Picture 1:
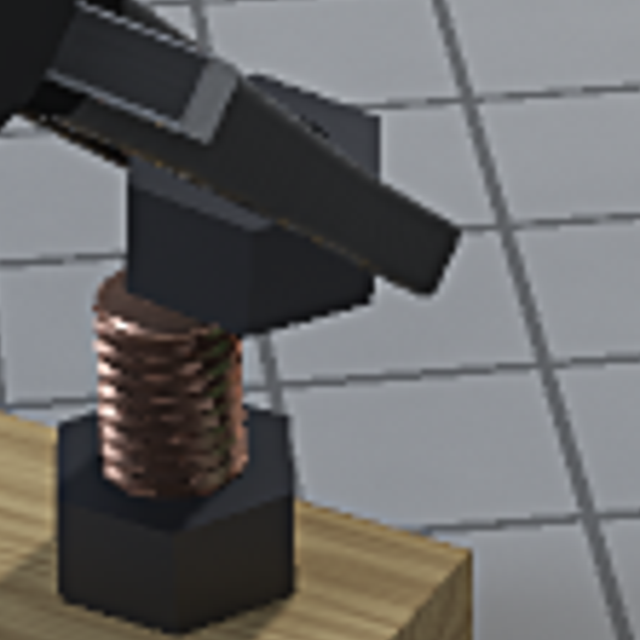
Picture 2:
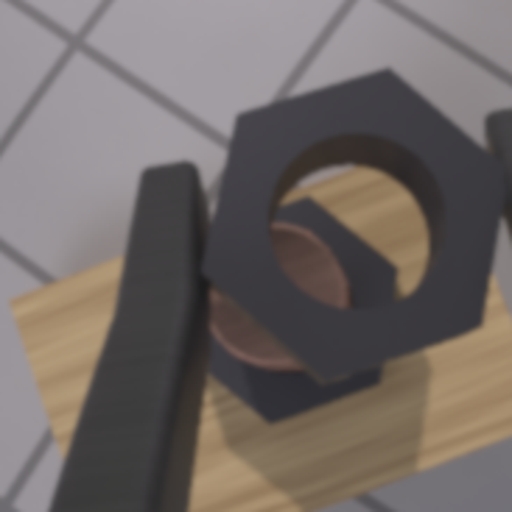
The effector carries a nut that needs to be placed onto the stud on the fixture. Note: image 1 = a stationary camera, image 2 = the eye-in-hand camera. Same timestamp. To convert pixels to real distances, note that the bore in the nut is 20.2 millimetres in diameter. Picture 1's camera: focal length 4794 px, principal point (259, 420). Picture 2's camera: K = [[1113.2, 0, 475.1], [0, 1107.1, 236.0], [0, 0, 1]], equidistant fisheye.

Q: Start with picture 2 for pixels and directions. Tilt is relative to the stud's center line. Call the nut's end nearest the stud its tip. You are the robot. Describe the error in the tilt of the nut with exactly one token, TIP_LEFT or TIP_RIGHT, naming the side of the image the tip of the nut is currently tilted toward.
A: TIP_LEFT

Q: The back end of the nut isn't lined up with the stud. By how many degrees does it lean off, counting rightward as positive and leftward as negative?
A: +5°

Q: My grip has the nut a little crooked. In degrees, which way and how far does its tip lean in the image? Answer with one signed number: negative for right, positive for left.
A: 5°

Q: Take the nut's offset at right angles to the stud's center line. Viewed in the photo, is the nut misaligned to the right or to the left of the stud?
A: Right

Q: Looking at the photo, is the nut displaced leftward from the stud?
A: No

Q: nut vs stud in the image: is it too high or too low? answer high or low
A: high
